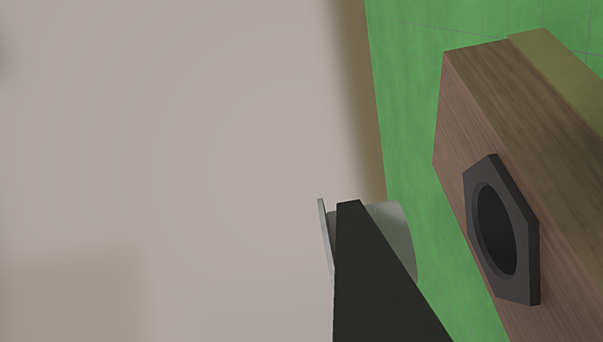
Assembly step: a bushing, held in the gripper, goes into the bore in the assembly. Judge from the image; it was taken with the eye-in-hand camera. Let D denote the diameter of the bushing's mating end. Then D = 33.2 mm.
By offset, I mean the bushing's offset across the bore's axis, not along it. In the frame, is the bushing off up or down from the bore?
up
